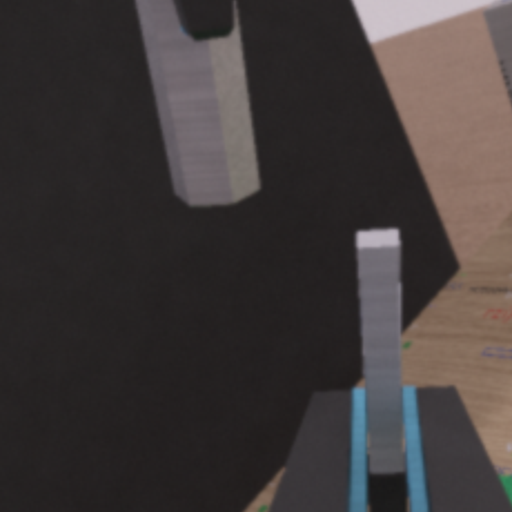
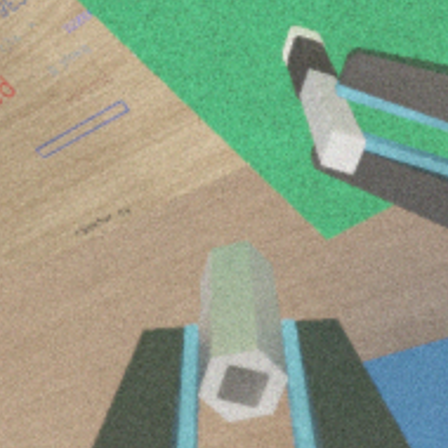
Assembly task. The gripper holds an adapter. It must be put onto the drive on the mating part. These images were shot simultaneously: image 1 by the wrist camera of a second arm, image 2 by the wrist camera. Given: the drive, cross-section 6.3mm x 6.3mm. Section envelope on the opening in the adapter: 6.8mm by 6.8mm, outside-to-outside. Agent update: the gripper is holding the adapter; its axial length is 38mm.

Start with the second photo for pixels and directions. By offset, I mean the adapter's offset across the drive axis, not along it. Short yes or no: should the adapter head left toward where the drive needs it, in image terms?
No
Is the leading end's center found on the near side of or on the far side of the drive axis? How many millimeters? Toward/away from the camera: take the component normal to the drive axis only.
16.5 mm to the far side
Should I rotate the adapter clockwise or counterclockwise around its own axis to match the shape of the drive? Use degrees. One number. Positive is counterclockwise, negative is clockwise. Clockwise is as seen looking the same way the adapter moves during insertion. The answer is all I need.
0.0
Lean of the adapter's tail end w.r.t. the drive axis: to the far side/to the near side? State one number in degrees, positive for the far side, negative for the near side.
-0.2
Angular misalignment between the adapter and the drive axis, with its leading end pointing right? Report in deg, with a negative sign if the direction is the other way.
-0.3
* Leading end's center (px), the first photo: (217, 192)
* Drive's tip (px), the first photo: (377, 238)
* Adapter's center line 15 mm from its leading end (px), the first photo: (201, 93)
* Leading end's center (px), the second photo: (236, 272)
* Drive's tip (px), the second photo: (343, 152)
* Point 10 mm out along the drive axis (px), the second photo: (351, 172)
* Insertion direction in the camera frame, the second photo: [0.03, -0.59, 0.81]
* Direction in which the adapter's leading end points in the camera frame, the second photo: [0.02, -0.59, 0.81]
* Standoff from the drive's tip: 4.6 mm
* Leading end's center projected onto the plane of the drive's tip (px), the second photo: (235, 261)
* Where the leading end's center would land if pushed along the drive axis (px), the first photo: (222, 219)
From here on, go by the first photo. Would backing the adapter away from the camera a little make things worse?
Yes
